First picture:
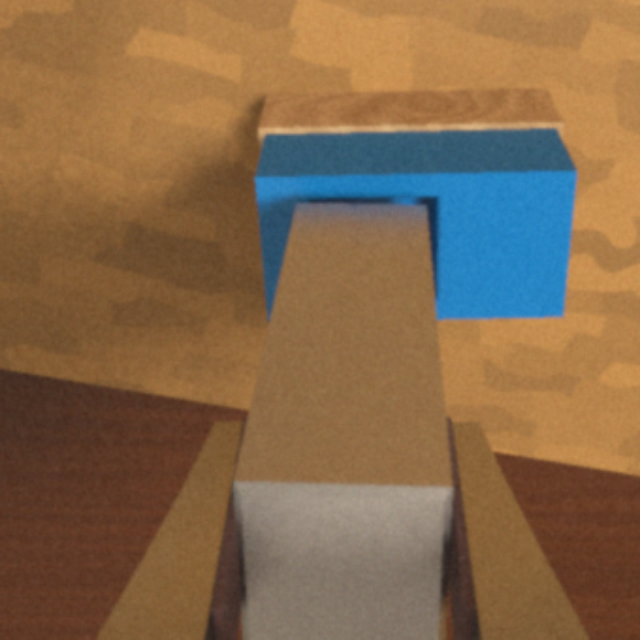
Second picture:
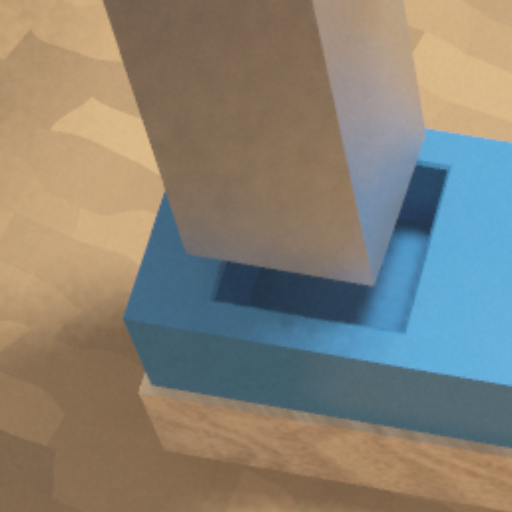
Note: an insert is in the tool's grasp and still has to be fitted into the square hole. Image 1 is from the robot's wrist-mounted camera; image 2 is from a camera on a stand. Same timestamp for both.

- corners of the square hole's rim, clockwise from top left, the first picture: [311, 200], [438, 197], [436, 300], [317, 302]
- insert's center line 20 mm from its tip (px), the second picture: [288, 114]

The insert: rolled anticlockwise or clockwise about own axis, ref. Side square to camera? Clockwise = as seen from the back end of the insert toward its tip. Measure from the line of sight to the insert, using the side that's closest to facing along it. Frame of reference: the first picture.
anticlockwise
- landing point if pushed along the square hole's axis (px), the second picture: [313, 216]
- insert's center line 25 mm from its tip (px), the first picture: [357, 322]
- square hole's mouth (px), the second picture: [332, 232]

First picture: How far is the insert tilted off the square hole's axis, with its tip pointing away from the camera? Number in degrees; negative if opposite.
4.7

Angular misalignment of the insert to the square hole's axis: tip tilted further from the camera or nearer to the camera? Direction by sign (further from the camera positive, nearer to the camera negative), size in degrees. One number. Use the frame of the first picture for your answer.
4.7
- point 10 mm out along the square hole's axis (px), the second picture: [323, 197]
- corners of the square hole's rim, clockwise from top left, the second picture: [264, 137], [447, 167], [402, 330], [213, 298]
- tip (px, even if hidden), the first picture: [361, 257]

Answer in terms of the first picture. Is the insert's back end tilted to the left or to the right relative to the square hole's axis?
left

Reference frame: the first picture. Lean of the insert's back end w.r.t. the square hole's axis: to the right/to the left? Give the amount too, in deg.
left, 1.8°
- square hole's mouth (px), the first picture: [375, 251]
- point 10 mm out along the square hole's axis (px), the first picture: [376, 277]

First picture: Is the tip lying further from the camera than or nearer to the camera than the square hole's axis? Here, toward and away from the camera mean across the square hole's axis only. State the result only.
nearer

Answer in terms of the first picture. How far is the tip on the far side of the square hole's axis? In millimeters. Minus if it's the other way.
-2.3
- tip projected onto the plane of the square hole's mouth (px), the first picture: [361, 244]
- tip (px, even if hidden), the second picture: [309, 197]
